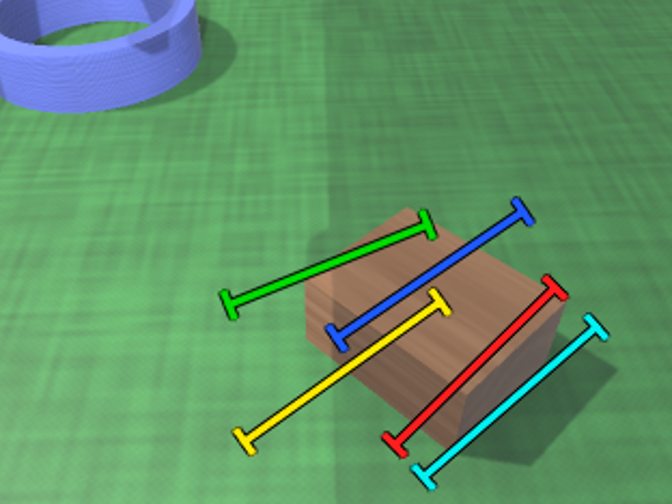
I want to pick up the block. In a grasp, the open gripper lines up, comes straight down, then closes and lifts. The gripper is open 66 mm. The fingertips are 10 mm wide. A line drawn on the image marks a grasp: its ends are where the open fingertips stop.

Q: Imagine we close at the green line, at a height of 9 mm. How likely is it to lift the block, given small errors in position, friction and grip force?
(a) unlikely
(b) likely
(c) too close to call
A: a
